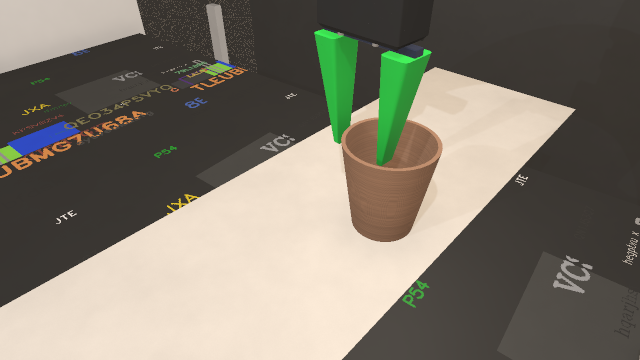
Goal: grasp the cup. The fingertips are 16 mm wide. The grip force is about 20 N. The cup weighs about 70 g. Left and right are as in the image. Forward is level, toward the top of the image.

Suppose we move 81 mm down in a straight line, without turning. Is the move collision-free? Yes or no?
No
